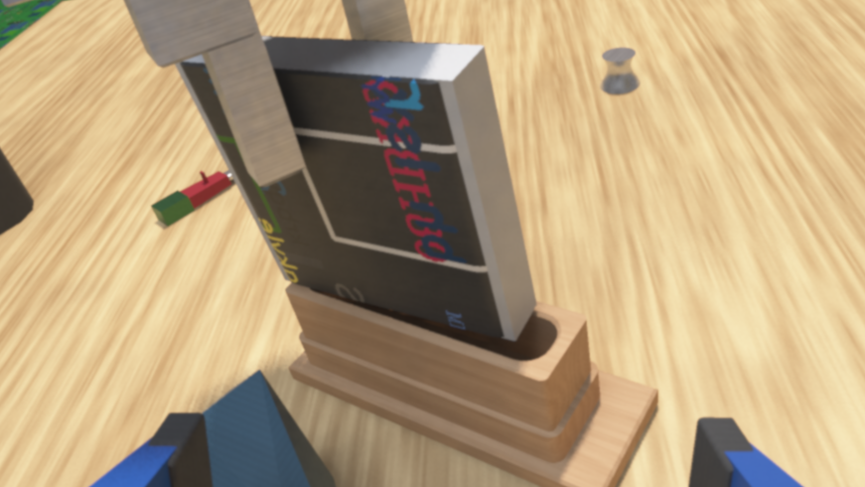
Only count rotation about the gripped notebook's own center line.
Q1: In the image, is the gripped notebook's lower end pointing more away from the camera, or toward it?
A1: away
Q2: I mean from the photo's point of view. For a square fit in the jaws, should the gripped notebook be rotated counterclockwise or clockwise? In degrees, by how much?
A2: clockwise, 29°
